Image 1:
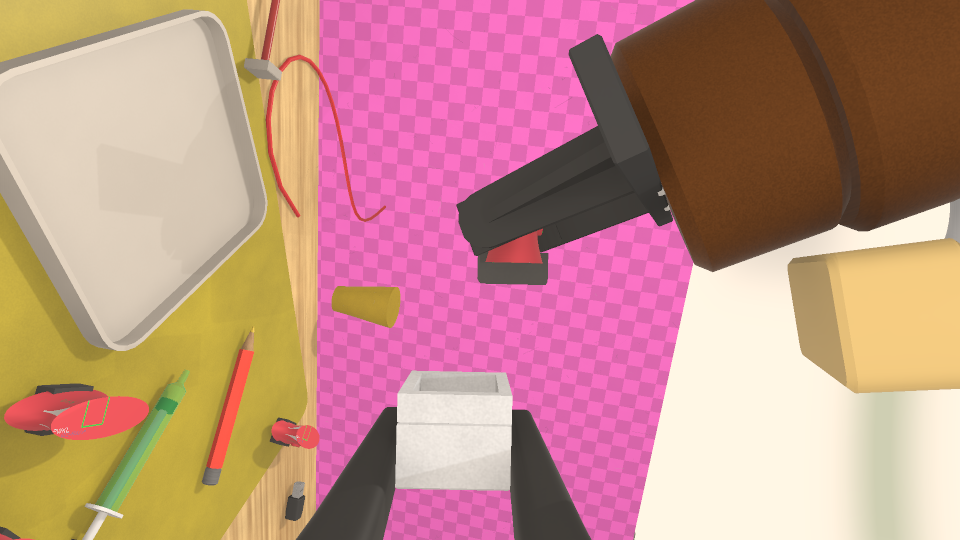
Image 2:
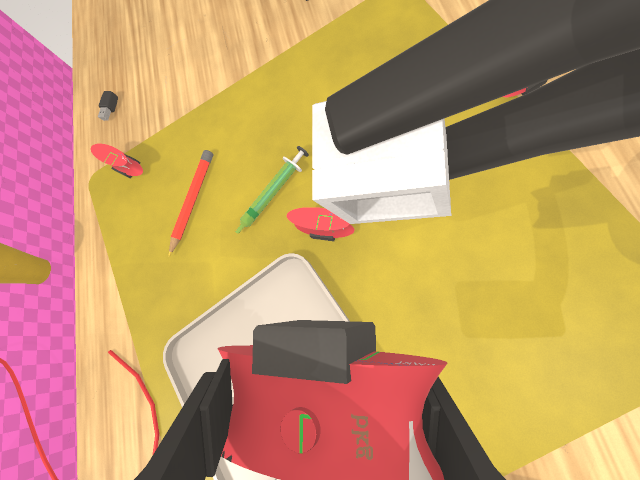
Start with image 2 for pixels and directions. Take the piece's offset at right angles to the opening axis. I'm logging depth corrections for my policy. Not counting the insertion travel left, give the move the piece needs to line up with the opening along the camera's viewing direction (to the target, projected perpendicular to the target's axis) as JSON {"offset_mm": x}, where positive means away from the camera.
{"offset_mm": 10.7}

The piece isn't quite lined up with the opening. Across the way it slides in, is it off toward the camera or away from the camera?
toward

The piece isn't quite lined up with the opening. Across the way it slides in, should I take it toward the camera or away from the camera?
away

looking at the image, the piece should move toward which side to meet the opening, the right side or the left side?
the right side

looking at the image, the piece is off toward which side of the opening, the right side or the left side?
the left side
